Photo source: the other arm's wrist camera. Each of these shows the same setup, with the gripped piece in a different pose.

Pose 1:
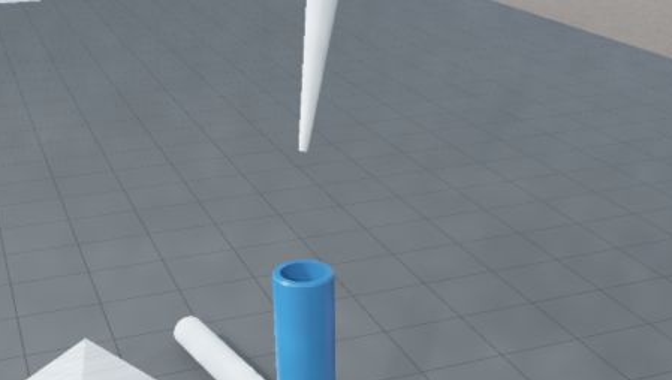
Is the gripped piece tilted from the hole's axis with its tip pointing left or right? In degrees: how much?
8° left
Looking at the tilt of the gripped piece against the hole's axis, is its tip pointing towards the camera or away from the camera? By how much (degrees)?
4° away
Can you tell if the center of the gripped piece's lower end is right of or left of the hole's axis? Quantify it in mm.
0.6 mm right
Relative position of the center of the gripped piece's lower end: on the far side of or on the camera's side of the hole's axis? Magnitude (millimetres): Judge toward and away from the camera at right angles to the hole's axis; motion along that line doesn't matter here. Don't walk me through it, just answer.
2.5 mm to the camera's side
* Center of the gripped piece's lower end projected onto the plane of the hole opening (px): x=306, y=277

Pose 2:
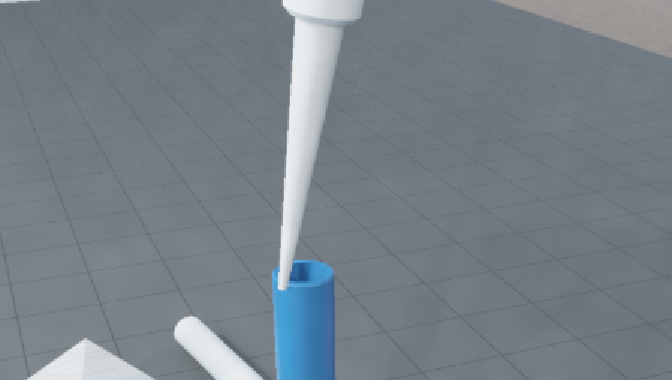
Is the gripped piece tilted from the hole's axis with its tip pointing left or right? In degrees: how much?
9° left
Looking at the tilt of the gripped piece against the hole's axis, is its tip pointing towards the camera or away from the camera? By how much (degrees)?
2° away
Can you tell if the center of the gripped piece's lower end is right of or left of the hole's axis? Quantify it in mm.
3.9 mm left
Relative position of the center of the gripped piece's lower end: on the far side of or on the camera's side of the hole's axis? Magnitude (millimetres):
8.7 mm to the camera's side
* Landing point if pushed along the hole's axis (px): x=283, y=293

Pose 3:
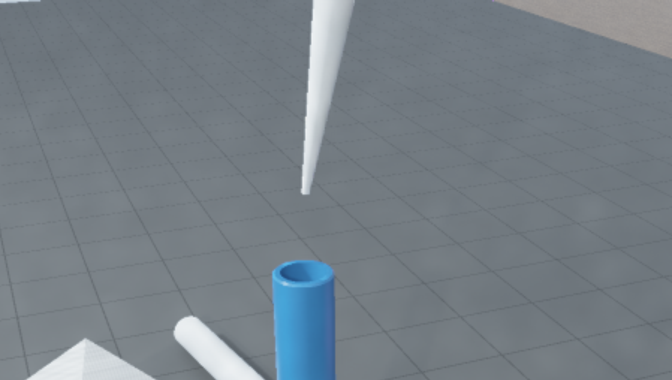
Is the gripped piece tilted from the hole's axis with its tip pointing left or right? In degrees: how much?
8° left
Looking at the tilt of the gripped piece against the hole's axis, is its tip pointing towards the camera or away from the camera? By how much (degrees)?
17° away
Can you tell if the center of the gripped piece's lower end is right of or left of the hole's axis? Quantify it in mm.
0.8 mm right
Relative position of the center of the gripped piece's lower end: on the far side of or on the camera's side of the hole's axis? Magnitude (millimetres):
12.7 mm to the far side
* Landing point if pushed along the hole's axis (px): x=307, y=245

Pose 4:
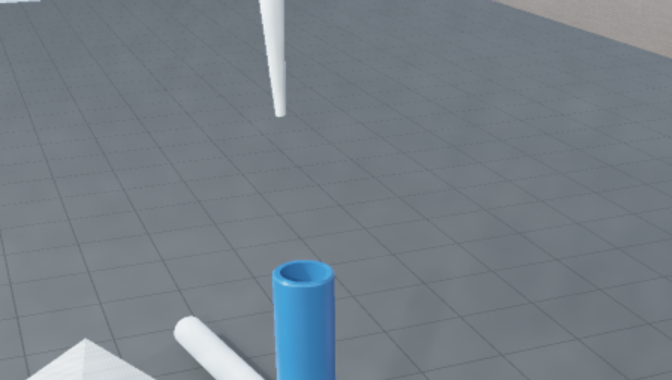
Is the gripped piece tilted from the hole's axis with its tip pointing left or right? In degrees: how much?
2° right
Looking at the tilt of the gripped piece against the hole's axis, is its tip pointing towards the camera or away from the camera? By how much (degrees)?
1° towards
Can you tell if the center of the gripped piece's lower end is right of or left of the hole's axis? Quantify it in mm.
3.2 mm left
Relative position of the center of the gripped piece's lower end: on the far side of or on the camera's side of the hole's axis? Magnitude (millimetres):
0.7 mm to the far side
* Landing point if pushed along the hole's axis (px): x=286, y=270

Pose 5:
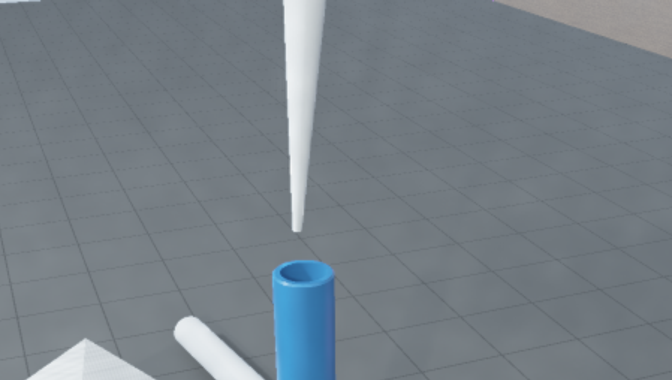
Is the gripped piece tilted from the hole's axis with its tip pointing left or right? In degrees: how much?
3° left
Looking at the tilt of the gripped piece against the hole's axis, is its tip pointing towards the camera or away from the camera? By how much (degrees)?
1° towards
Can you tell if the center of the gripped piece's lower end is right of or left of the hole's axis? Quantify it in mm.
0.9 mm left
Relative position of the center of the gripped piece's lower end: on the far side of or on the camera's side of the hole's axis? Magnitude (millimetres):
8.1 mm to the camera's side
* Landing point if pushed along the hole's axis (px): x=299, y=291

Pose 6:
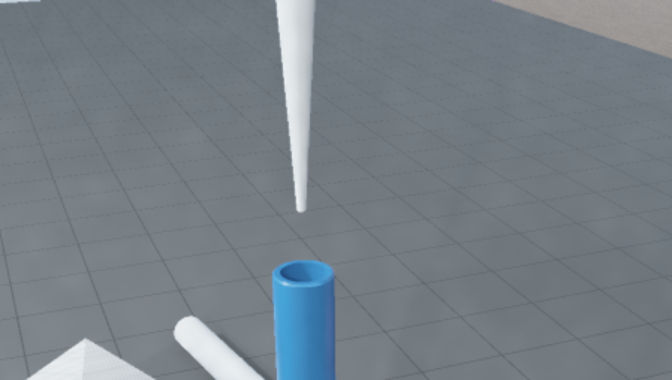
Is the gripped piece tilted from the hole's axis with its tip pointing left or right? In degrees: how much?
0°
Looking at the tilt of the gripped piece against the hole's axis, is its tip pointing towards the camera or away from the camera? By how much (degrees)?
0°
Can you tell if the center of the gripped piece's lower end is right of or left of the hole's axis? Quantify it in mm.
0.0 mm
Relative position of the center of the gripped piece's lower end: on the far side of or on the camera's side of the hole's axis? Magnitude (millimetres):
0.0 mm
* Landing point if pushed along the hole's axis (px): x=303, y=271

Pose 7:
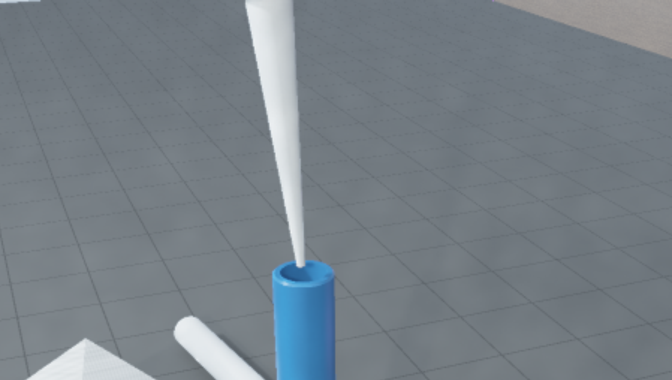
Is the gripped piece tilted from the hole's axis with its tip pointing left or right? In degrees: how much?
5° right
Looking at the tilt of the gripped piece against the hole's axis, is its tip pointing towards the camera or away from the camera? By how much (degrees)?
2° towards
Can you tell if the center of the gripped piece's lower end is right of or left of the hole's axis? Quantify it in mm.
0.4 mm left
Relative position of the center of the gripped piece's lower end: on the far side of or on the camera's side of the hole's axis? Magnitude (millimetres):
2.6 mm to the camera's side
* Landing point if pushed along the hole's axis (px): x=301, y=277

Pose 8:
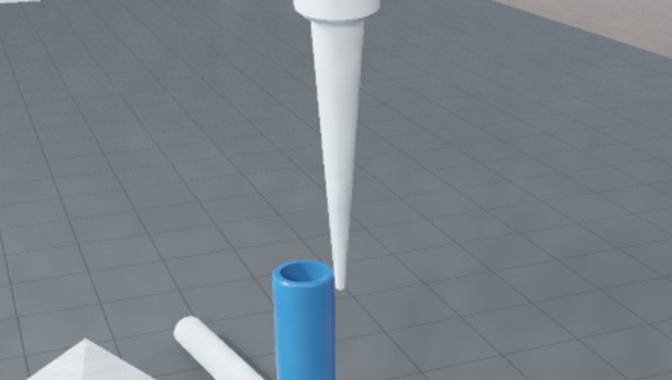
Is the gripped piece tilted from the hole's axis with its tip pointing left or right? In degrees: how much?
0°
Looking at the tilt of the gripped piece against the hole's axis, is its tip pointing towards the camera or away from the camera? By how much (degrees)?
9° away
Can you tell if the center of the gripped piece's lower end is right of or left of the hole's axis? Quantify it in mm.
6.6 mm right
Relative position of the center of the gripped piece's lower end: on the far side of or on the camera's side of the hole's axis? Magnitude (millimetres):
14.2 mm to the camera's side
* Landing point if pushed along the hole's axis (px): x=340, y=305
